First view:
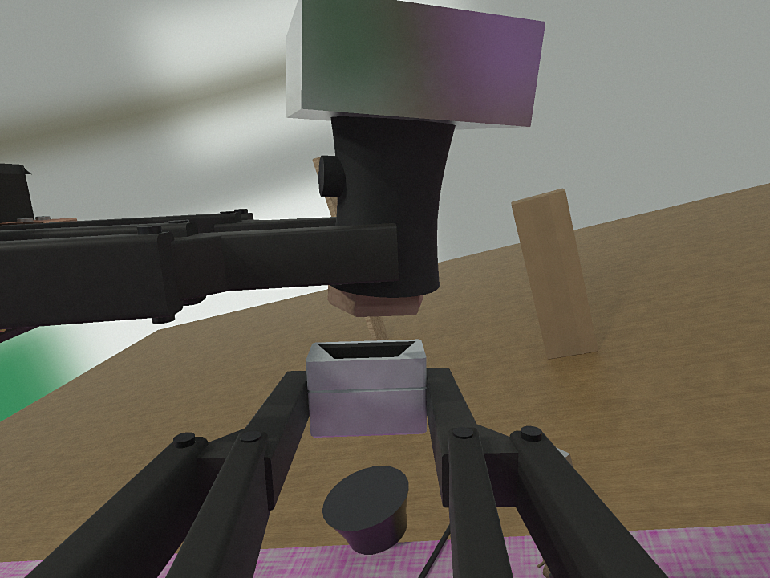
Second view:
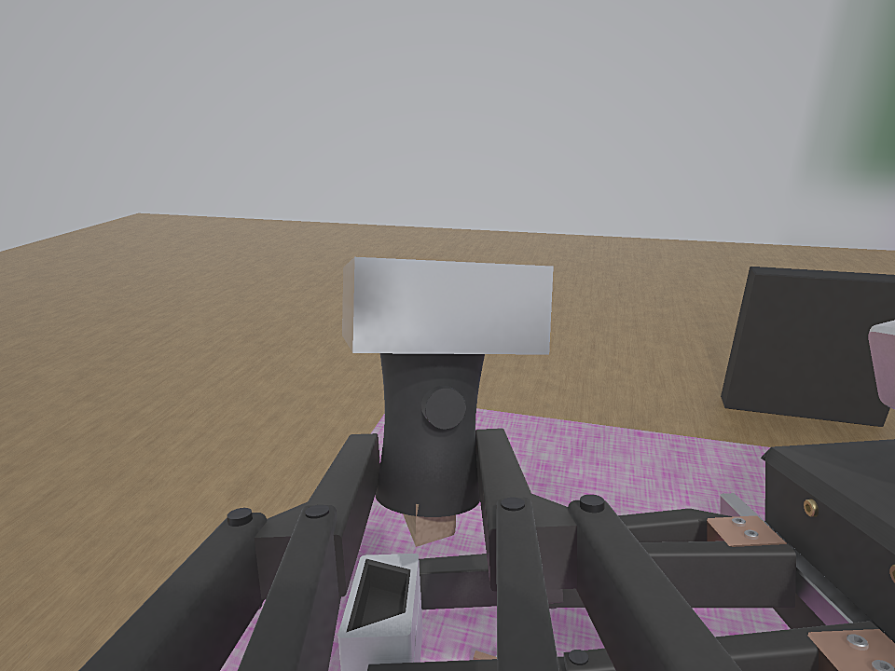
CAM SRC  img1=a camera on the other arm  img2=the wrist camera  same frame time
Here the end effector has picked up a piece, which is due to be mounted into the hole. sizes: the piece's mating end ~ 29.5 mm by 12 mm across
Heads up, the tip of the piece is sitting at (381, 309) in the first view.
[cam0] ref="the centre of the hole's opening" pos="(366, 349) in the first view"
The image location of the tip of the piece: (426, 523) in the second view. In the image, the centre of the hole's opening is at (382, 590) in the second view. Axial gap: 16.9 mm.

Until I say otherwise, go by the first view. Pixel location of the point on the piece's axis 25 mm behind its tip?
(386, 222)
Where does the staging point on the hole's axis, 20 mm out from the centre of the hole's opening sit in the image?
(364, 289)
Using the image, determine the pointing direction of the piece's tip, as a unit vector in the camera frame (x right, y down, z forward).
[-0.06, 0.95, 0.29]
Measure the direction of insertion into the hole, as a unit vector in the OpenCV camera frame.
[0.03, 0.98, 0.22]
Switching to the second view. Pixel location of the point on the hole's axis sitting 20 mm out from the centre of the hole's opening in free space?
(378, 523)
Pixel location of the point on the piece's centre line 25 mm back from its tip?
(429, 436)
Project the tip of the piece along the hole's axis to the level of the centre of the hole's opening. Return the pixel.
(429, 578)
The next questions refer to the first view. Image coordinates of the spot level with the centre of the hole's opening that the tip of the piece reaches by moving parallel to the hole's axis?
(383, 364)
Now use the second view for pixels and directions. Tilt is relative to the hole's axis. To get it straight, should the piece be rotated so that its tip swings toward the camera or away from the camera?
Away from the camera
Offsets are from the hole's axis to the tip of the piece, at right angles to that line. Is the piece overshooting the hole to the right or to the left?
right
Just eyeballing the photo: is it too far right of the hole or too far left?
It's too far right.
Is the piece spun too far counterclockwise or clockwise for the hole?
Counterclockwise
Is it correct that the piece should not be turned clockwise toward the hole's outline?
No
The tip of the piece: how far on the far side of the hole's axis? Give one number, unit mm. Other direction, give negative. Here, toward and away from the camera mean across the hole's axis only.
3.7
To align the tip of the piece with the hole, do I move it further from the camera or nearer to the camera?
nearer
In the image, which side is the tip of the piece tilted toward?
Left
